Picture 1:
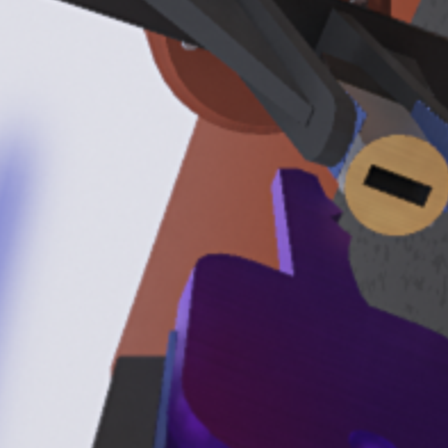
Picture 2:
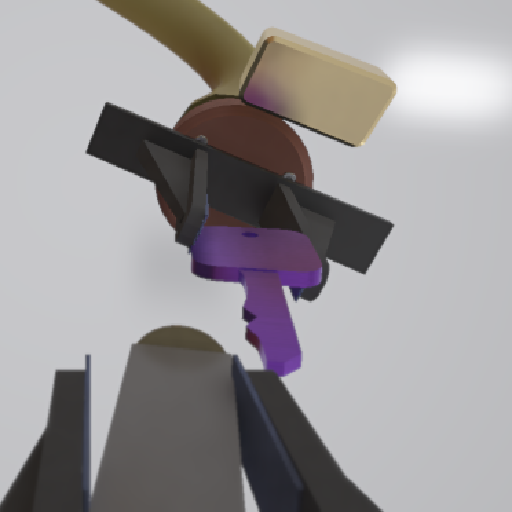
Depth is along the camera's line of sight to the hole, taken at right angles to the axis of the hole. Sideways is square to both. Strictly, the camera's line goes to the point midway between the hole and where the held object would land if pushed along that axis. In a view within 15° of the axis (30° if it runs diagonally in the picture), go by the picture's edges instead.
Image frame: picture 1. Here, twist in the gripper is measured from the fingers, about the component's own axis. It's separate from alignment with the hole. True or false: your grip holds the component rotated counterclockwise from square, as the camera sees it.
False
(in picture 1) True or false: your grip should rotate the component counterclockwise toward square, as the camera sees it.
True
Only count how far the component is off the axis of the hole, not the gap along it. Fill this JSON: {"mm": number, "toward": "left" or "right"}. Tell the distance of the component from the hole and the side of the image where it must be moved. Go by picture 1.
{"mm": 11.1, "toward": "right"}
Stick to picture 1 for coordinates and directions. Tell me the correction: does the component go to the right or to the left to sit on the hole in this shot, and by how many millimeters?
To the right, 11.1 millimeters
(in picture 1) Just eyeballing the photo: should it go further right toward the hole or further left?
It should go further right.
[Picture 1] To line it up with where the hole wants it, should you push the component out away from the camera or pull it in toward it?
Push out
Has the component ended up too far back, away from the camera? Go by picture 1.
No
